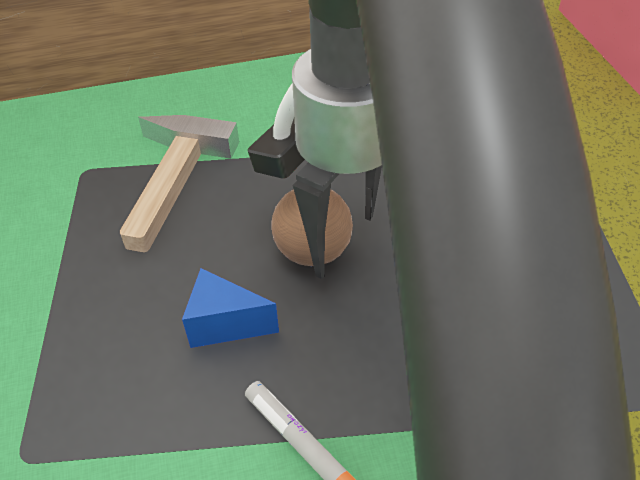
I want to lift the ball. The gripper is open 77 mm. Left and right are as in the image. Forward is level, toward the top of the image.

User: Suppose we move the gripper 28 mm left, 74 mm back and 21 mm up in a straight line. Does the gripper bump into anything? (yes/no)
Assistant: no
